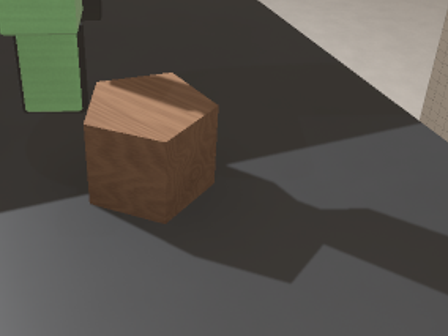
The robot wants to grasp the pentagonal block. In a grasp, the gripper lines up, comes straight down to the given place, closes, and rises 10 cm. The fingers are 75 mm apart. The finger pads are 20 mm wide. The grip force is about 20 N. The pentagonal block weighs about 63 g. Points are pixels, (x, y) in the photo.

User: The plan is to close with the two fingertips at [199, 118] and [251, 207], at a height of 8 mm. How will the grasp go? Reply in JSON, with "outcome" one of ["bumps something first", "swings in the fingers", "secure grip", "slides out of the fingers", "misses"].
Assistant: {"outcome": "slides out of the fingers"}
